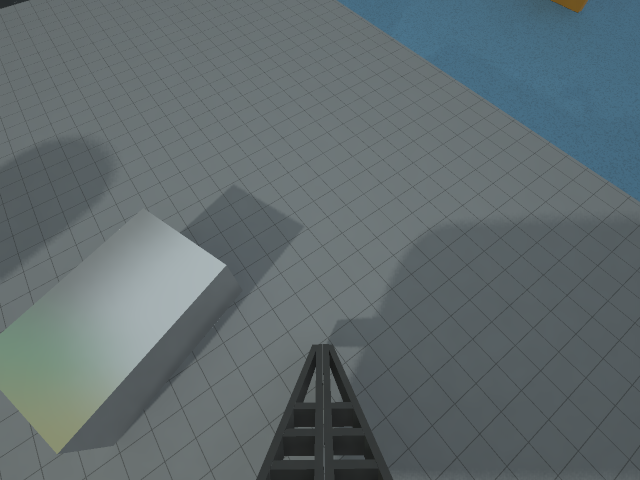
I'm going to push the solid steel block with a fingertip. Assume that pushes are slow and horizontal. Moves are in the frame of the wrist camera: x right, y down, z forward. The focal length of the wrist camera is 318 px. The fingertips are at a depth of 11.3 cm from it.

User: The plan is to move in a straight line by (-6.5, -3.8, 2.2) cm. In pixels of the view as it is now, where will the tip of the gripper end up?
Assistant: (168, 244)

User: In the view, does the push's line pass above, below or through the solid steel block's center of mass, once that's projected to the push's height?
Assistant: Above it

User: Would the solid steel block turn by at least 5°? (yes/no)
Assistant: yes

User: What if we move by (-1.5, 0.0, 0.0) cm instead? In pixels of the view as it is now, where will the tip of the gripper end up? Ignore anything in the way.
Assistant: (280, 351)
